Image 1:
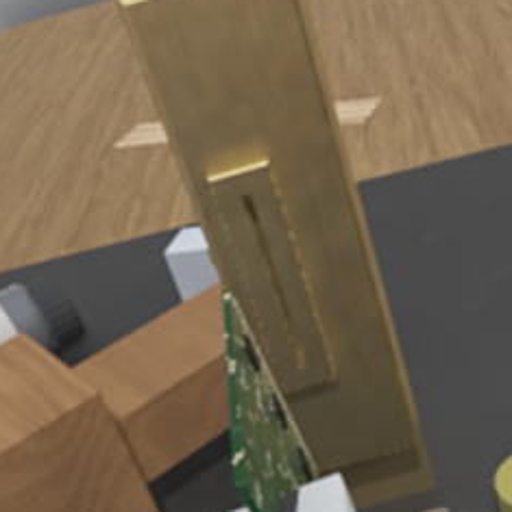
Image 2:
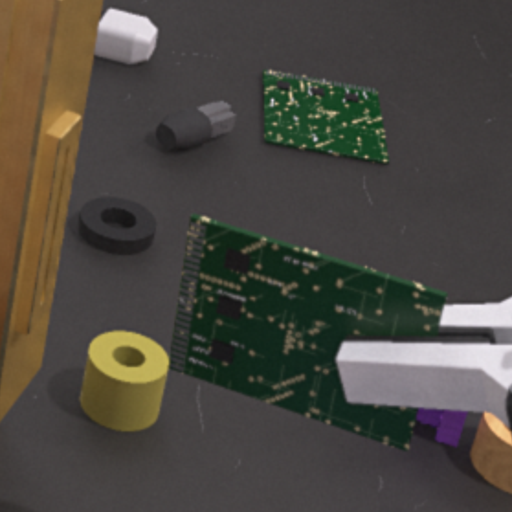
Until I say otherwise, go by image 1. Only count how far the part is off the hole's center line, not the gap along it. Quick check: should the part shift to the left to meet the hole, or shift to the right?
It should shift to the right.
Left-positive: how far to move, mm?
-3.7 mm
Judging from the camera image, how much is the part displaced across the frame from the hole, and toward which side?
3.7 mm toward the left
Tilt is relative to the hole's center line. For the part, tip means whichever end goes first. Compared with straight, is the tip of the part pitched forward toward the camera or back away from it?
The tip is pitched back away from the camera.
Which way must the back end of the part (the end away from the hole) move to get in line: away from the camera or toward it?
Away from the camera
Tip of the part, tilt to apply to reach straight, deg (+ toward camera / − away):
2°
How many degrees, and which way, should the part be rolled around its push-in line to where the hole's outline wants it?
5° clockwise.
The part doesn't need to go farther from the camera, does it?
No, it doesn't.
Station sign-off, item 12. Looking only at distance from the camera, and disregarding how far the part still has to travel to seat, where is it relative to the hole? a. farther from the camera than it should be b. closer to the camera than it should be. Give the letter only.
a
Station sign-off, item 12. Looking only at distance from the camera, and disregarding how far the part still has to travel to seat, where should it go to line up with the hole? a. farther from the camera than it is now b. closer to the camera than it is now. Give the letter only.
b
